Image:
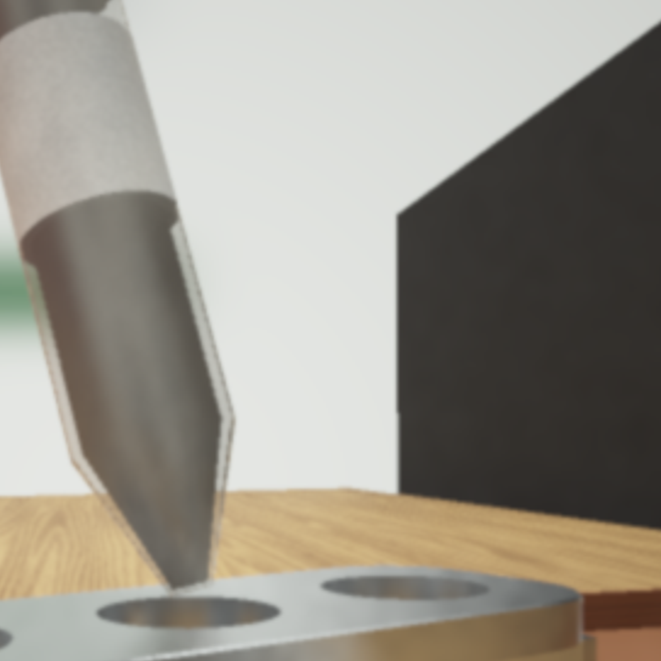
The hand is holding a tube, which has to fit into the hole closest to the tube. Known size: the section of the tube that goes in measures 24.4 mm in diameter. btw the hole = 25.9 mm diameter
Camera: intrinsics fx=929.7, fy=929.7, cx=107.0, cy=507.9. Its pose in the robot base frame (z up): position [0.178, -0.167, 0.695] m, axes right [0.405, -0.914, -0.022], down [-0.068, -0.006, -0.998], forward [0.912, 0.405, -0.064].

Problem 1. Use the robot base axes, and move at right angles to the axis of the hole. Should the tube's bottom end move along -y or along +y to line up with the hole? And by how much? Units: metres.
0.000 m
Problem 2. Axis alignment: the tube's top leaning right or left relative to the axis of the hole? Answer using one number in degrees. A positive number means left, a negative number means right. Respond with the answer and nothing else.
13
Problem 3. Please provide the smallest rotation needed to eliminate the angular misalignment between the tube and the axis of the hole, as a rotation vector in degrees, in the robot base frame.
[16, -5, 0]
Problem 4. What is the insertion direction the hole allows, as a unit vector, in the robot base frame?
[0.00, 0.00, -1.00]
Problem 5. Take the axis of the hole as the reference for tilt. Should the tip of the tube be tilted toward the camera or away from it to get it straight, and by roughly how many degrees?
Away from the camera, 10°
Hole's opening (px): [187, 610]
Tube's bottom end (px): [191, 591]
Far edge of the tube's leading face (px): [192, 591]
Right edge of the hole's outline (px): [280, 610]
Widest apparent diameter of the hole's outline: 185 px
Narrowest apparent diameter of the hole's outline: 32 px
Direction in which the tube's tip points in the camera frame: [0.24, 0.96, -0.13]
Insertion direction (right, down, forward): [0.02, 1.00, 0.06]
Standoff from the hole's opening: 0.003 m
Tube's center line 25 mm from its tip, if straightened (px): [188, 412]
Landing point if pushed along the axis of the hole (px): [191, 610]
